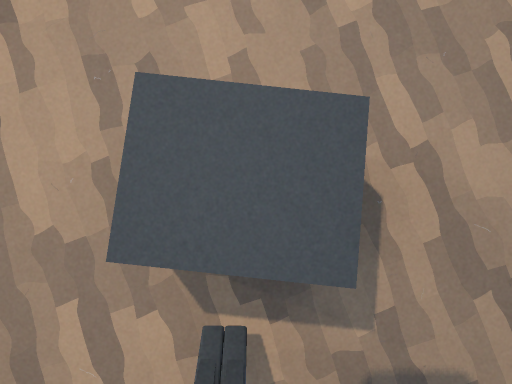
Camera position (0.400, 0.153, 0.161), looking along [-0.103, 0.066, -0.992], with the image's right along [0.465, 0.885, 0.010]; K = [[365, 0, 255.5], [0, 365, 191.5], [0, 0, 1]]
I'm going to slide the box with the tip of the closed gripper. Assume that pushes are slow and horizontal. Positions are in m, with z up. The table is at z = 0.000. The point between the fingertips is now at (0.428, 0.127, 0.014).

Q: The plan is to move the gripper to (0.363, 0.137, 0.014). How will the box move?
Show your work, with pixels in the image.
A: The push goes from (225, 332) to (174, 174).
In the image, it goes mostly up.
The center of mass is at (244, 189). Projected to the push's height, it's at (245, 194).
The push's line passes left of the center of mass.
Pushing up, left of the center of mass, turns it clockwise.
Answer: It slides, and turns clockwise by about 40° (seen from above).
